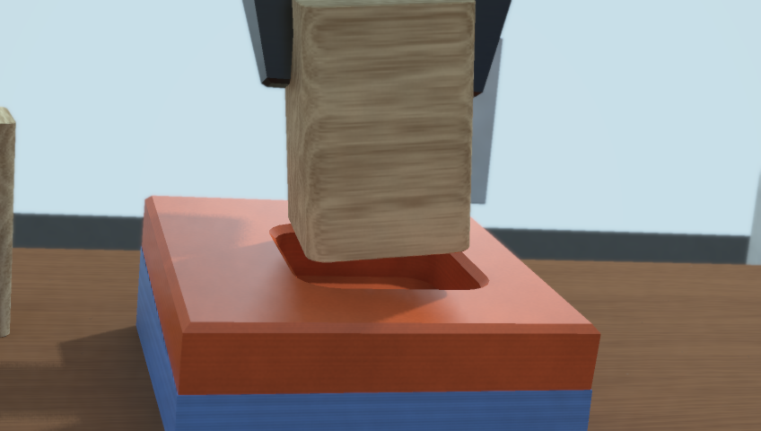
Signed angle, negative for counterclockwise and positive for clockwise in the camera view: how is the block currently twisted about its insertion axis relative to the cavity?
3°
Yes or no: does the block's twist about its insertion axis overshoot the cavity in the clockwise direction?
Yes
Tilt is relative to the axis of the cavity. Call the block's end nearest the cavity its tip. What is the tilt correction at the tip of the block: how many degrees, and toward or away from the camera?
2° toward the camera
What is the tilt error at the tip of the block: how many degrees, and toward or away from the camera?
2° away from the camera
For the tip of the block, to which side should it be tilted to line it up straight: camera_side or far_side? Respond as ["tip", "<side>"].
["tip", "camera_side"]
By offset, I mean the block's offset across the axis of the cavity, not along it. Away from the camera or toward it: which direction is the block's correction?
Away from the camera.
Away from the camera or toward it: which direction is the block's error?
Toward the camera.
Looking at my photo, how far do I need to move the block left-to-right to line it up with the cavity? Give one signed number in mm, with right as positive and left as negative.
+1 mm
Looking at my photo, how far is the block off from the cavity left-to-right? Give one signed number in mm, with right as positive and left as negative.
-1 mm
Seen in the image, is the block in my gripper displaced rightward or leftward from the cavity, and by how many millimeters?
Leftward, 1 mm
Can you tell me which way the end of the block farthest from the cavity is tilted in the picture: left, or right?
Left
